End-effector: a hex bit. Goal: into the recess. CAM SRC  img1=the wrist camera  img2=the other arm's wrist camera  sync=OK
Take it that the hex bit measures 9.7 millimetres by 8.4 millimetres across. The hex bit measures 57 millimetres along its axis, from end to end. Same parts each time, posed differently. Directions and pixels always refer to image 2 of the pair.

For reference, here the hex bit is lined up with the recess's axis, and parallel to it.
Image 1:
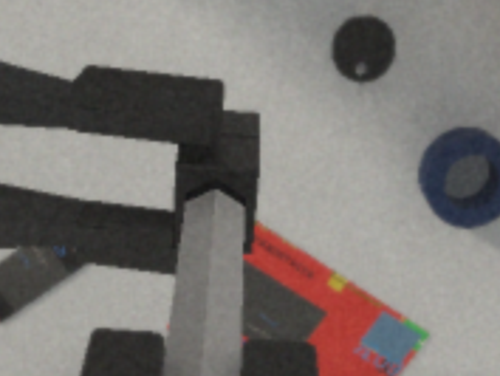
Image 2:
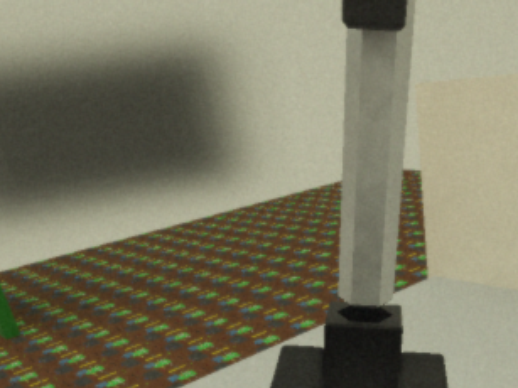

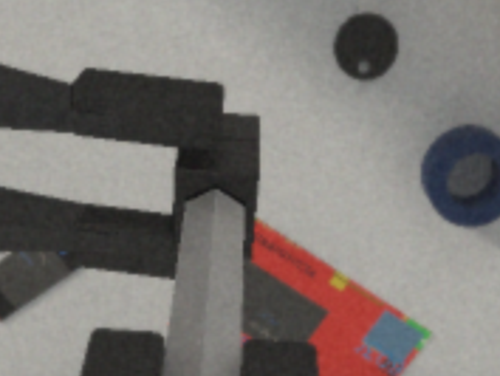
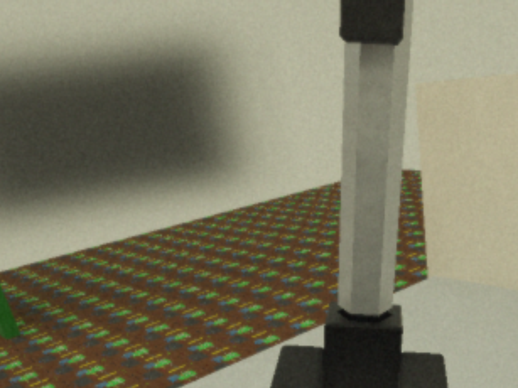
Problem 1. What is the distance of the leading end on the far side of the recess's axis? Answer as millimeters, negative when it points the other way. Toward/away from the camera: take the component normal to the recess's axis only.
0.0
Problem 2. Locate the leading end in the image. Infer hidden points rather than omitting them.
x=365, y=309
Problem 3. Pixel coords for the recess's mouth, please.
x=364, y=313

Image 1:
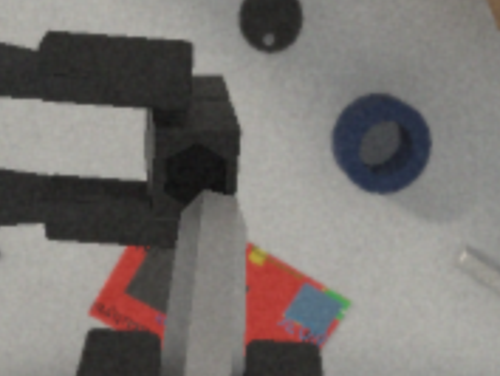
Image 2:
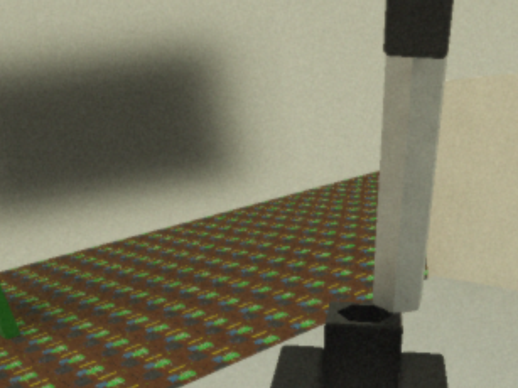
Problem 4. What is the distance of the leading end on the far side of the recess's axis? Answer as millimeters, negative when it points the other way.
3.0
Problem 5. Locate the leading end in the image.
x=397, y=303
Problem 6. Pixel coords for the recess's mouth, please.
x=364, y=313
